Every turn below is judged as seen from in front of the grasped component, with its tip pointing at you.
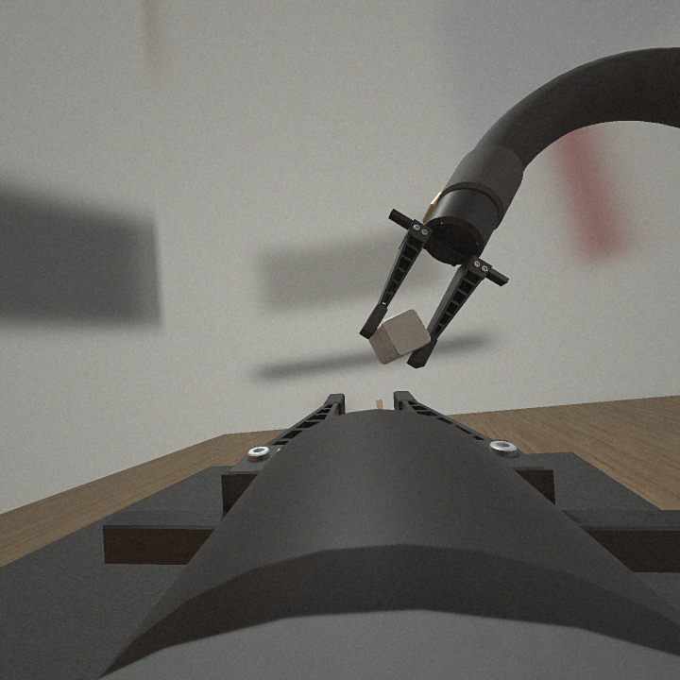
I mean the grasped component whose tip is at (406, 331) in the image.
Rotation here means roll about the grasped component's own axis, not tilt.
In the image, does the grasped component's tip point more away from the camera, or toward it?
toward

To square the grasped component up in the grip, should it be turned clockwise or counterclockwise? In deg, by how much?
32° counterclockwise
